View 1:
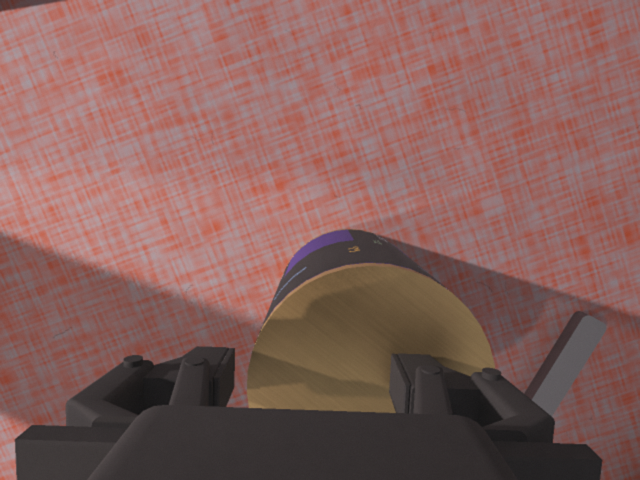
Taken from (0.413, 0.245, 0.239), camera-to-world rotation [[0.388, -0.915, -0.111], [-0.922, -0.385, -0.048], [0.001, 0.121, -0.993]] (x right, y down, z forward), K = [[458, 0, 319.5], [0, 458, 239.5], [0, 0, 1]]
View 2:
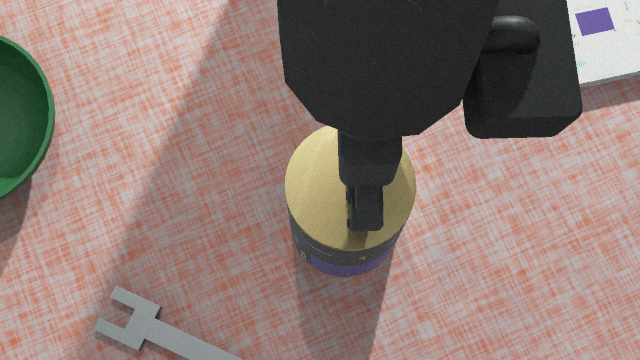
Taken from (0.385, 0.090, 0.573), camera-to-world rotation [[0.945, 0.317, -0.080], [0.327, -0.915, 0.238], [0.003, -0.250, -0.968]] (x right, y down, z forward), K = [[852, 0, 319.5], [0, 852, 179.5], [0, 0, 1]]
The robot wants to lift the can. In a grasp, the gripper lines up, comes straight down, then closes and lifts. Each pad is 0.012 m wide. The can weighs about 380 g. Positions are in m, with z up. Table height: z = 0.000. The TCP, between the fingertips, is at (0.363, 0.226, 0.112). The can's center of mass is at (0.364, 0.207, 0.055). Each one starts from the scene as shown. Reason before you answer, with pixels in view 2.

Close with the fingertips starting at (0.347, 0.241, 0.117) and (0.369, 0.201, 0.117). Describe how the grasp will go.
Open fingertips: (342, 117) and (356, 194)
Their height above the table: 0.117 m
Way in: clear.
Between the pads: nothing. They close 0.007 m short of it.
Answer: The fingers miss it, and close on air.

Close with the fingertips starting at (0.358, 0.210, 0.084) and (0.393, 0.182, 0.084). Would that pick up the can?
Open fingertips: (342, 187) and (382, 251)
Their height above the table: 0.084 m
Way in: a finger hits the can at (333, 179).
Answer: No.
